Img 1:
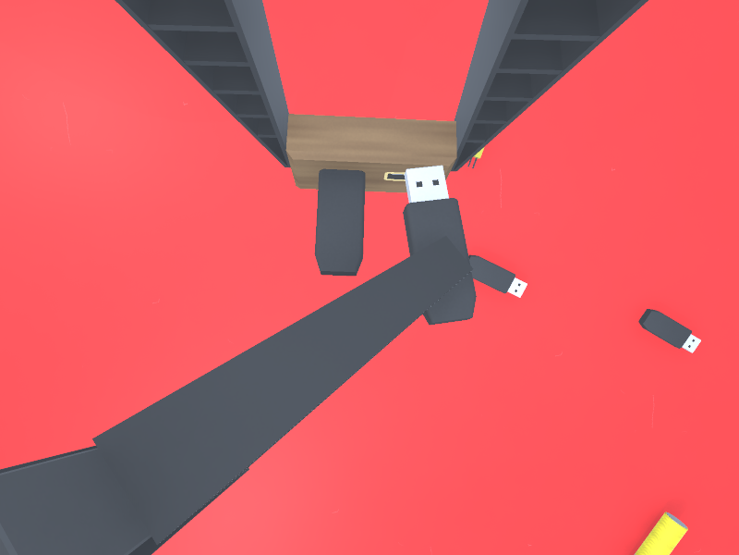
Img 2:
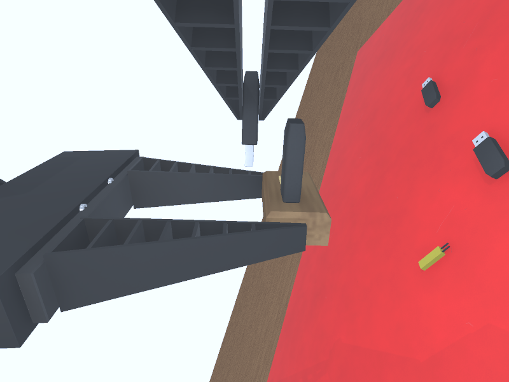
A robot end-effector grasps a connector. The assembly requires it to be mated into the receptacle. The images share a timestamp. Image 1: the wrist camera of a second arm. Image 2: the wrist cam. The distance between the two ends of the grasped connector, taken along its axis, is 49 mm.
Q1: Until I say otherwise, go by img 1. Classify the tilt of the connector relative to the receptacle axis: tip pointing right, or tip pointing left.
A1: Left

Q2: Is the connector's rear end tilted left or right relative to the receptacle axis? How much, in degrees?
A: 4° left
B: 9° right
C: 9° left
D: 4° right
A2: B

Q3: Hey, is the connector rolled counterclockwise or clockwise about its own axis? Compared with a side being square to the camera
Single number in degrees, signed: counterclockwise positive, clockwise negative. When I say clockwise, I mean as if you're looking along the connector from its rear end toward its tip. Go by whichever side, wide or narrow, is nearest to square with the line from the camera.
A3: -15

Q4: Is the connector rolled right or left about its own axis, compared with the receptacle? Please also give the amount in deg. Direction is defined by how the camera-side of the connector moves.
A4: Right, 1°

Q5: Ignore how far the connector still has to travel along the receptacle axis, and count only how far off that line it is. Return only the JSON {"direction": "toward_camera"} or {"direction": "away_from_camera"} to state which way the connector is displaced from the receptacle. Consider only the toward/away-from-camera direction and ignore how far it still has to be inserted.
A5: {"direction": "toward_camera"}

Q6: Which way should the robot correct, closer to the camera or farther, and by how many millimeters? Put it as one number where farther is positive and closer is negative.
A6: +20.0 mm

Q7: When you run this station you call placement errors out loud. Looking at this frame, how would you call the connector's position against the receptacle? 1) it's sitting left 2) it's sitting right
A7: 2

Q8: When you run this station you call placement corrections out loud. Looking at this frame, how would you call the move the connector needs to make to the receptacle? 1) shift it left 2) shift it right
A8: 1
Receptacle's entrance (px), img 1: (403, 176)
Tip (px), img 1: (423, 169)
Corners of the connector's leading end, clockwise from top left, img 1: (406, 168), (442, 164), (439, 171), (404, 174)
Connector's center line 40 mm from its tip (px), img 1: (445, 291)
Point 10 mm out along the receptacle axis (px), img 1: (403, 202)
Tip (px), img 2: (249, 165)
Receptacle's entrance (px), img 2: (285, 180)
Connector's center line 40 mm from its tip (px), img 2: (251, 91)
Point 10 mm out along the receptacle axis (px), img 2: (286, 163)
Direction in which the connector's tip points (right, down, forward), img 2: [-0.03, 0.97, 0.23]
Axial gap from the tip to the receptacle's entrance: 7.0 mm
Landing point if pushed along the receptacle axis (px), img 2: (248, 176)
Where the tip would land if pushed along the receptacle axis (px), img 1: (423, 149)

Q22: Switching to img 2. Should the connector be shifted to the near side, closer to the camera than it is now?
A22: Yes

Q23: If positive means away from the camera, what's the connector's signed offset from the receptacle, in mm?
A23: +2.7 mm

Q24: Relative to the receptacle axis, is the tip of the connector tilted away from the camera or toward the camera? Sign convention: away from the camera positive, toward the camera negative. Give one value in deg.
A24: -10

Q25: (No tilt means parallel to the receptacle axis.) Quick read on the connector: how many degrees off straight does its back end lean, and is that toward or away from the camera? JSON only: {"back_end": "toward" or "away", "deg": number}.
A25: {"back_end": "away", "deg": 10}
